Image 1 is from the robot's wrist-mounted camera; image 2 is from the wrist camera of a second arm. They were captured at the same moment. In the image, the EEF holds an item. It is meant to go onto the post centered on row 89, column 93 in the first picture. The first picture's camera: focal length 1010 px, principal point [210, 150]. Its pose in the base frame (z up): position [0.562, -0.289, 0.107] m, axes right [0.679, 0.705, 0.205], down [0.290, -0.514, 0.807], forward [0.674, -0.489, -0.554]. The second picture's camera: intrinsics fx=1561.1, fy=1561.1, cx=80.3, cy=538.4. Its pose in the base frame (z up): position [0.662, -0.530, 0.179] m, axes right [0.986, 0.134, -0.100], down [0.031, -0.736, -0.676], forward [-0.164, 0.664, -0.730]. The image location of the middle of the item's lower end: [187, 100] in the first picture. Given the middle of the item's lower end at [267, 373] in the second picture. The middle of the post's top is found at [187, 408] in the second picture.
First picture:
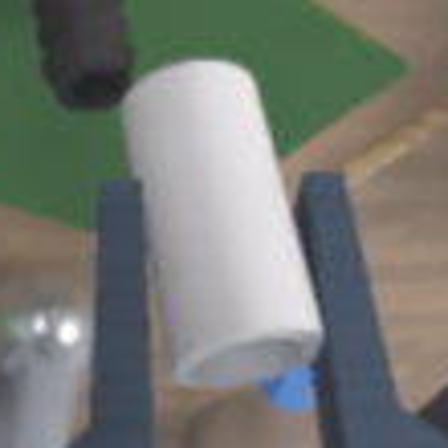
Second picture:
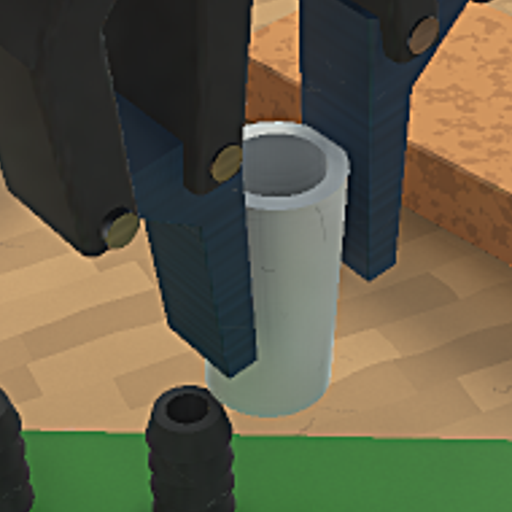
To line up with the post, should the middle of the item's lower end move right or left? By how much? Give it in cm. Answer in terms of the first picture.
left, 1.2 cm
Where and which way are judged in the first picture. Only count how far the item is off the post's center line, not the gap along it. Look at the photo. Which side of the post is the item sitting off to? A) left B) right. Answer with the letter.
B
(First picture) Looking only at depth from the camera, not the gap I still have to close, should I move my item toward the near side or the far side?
Toward the near side.
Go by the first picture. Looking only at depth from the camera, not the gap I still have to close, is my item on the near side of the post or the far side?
It's on the far side.
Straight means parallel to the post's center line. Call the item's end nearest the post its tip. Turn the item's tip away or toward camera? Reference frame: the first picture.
away
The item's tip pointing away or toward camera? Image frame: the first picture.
toward
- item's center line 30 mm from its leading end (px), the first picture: [235, 302]
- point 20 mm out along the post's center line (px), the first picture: [116, 216]
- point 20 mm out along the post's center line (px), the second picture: [179, 301]
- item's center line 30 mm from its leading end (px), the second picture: [274, 210]
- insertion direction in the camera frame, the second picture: [0.10, 0.68, 0.73]
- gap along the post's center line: 0.2 cm
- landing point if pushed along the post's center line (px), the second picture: [267, 381]
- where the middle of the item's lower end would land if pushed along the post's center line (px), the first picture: [185, 92]
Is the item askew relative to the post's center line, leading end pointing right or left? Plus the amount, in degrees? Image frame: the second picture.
left, 2°
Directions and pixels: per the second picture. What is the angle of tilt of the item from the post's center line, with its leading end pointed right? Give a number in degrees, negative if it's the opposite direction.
-2
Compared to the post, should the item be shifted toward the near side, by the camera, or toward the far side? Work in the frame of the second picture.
Toward the near side, 5 mm.
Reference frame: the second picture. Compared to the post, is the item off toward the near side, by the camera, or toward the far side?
Toward the far side, 5 mm.
